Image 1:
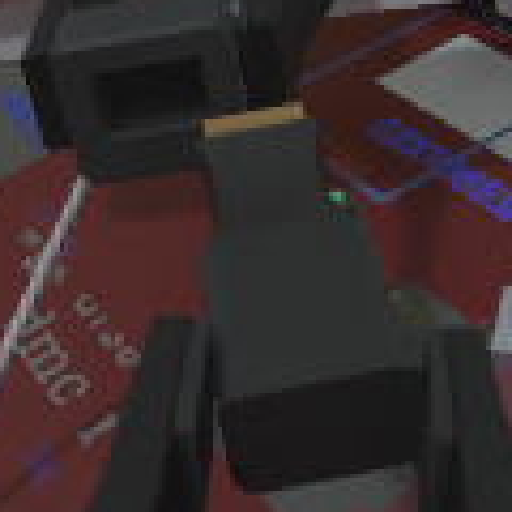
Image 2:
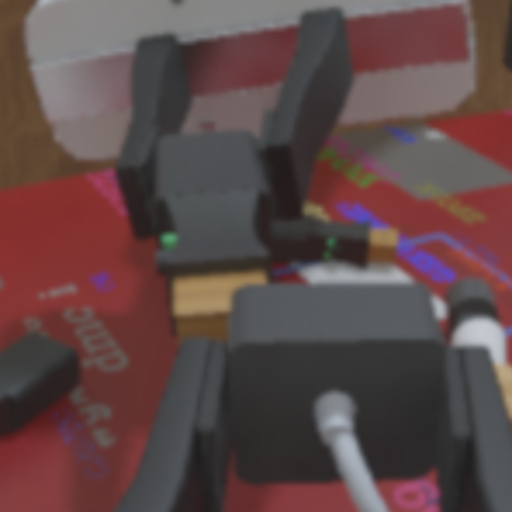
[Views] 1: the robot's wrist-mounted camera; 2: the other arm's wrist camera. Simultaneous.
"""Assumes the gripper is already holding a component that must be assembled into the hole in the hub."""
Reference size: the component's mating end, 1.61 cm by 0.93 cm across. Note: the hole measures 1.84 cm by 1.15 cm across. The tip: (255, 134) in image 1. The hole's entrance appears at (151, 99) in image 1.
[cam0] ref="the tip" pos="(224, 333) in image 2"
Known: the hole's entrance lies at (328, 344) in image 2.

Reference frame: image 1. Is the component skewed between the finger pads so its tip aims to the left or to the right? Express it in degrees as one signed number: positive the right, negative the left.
-10.3
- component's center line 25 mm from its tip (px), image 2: (217, 260)
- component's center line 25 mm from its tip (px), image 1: (274, 217)
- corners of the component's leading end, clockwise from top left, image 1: (205, 120), (298, 102), (305, 149), (214, 166)
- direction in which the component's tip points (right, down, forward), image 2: [0.17, 0.52, -0.84]
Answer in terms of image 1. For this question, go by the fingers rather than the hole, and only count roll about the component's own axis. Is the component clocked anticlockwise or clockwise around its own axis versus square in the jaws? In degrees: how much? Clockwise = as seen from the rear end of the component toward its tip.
8.7° anticlockwise
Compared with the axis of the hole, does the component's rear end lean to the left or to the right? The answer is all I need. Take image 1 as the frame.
right
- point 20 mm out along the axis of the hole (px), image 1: (144, 157)
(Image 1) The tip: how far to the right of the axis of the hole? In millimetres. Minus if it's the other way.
17.7
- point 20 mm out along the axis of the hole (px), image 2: (321, 276)
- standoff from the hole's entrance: 10.0 mm
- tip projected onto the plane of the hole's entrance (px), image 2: (222, 369)
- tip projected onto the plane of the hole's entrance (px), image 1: (255, 107)
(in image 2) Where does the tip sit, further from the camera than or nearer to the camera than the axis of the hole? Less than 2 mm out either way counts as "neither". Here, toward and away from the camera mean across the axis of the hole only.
further
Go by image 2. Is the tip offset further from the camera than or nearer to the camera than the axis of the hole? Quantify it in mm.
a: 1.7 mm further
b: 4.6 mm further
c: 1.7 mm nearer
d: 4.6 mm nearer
b
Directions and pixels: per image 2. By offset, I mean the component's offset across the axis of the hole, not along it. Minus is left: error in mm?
-17.1 mm
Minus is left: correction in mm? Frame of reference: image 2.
17.1 mm
